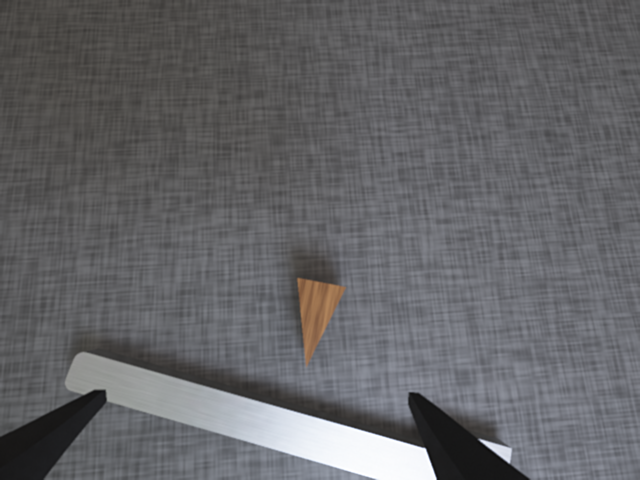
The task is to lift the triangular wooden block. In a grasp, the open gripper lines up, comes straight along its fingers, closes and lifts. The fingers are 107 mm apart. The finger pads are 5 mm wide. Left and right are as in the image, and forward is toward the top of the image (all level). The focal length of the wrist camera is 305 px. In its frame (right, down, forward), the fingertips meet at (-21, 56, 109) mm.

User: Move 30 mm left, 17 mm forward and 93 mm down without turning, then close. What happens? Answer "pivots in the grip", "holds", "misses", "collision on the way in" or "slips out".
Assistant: collision on the way in

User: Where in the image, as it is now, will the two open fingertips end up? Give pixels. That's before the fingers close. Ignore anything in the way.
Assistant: (155, 323) and (317, 325)

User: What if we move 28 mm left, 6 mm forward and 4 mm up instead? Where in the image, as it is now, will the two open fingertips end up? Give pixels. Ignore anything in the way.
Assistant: (17, 381) and (332, 384)

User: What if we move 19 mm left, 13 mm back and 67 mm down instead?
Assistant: (147, 382) and (338, 384)
